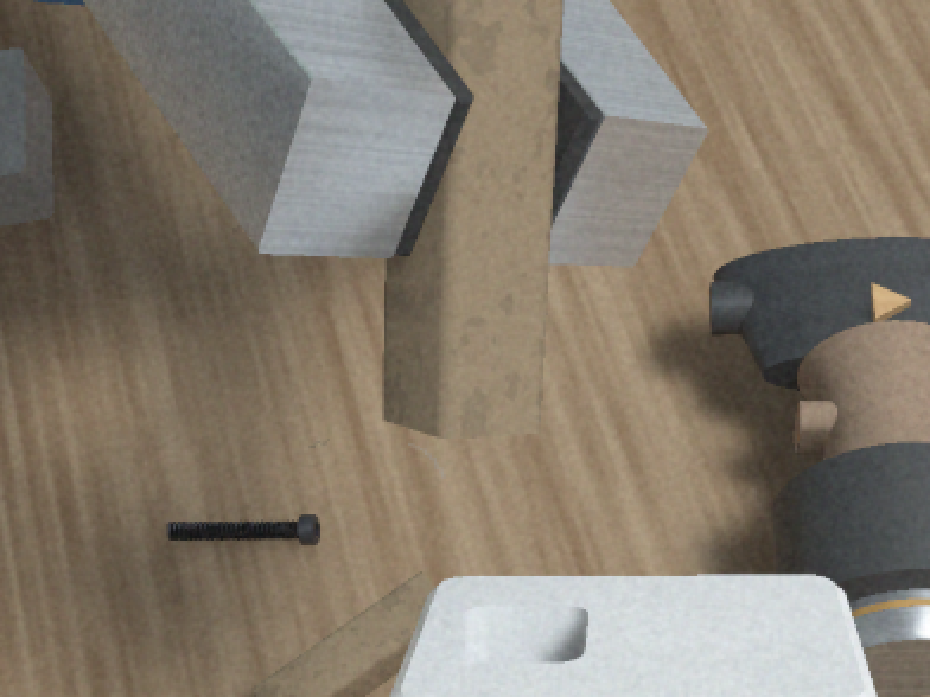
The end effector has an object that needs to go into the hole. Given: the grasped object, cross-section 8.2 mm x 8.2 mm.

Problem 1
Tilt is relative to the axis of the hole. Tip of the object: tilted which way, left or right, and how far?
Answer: 6° to the left

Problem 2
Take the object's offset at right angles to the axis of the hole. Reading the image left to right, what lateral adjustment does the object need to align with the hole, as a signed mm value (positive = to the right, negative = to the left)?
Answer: +3 mm

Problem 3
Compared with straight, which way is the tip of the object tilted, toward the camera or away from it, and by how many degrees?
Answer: Toward the camera, 7°

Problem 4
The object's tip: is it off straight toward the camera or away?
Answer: Toward, by 7°.

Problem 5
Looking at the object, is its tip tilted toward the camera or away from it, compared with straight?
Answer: toward

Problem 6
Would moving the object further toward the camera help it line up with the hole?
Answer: Yes
